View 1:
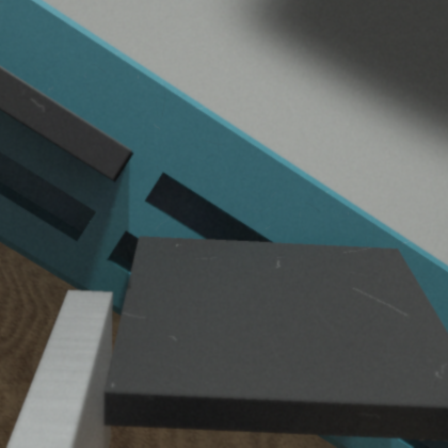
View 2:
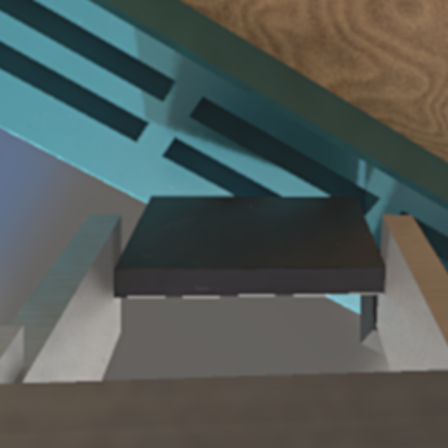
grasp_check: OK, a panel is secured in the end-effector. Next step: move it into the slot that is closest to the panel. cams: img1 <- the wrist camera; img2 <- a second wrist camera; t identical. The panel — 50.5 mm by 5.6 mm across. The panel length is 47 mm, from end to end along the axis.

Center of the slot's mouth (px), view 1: (262, 255)
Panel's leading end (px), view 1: (267, 254)
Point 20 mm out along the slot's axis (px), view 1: (285, 269)
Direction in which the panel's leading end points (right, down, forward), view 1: [0.00, -0.31, 0.95]
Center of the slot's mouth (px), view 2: (258, 196)
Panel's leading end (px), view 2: (255, 206)
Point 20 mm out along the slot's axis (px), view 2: (247, 247)
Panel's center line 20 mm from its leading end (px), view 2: (254, 233)
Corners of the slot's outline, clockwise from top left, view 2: (174, 136), (350, 233), (336, 250), (161, 156)
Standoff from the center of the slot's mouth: 3.8 mm
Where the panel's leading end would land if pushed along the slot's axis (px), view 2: (257, 197)
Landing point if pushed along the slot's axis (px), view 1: (263, 252)
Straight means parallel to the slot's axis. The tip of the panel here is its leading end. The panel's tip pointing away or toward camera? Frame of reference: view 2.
away
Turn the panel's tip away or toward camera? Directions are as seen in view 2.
toward
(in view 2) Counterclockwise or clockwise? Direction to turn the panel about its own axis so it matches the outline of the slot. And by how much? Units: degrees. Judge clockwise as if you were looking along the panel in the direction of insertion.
31 degrees clockwise
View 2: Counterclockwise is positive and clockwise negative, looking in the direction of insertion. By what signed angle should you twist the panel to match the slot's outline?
-31°
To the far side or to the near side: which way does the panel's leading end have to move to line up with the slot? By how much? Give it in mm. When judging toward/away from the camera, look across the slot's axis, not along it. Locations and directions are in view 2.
0.6 mm to the near side
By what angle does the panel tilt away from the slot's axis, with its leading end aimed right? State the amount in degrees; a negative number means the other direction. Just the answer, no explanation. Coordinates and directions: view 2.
-3
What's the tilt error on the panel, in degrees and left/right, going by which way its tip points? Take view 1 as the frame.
7° right
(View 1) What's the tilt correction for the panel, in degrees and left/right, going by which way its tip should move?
7° left
